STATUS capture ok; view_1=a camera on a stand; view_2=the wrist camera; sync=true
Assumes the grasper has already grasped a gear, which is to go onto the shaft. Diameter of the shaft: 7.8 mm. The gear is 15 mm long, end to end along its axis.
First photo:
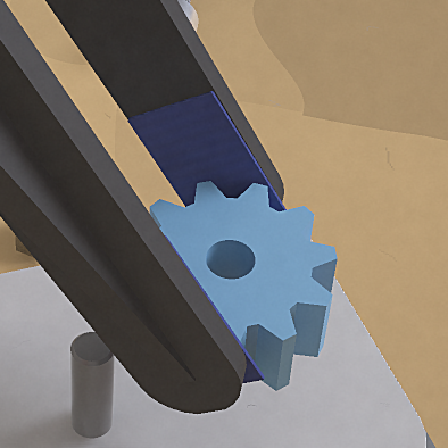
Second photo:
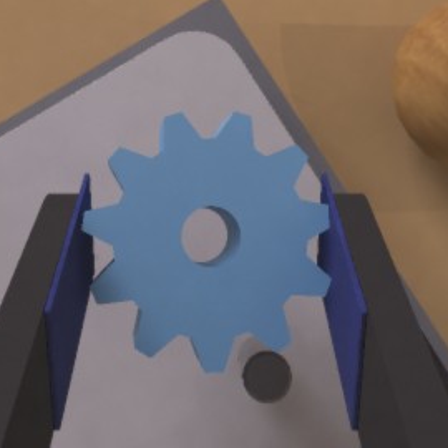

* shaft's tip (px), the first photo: (92, 346)
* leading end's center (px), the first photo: (226, 311)
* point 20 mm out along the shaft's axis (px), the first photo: (93, 268)
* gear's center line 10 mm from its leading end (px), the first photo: (229, 276)
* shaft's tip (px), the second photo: (267, 377)
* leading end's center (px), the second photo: (201, 234)
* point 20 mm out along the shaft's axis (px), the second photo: (278, 402)
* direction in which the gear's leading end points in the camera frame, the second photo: [-0.10, 0.21, 0.97]
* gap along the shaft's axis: 4.5 mm
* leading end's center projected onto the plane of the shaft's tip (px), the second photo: (201, 235)
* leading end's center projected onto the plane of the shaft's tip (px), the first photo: (224, 327)

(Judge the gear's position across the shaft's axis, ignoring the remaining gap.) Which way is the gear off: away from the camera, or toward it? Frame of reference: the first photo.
away

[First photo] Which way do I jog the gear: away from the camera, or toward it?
toward

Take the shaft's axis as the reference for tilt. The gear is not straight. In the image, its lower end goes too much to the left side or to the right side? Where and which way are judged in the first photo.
right

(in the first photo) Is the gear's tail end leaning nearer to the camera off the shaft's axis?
yes

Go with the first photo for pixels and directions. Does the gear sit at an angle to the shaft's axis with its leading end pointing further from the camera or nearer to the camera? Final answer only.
further
